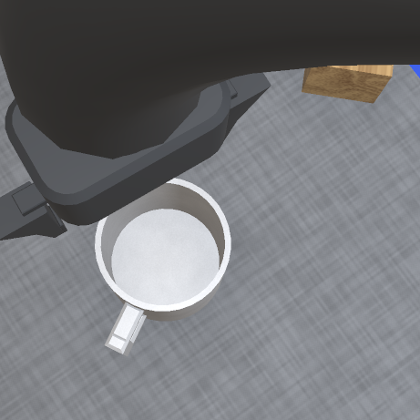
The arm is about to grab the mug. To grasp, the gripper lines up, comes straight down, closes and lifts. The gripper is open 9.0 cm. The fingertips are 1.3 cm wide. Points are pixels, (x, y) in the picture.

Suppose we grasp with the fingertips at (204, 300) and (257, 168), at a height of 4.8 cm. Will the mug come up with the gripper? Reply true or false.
false
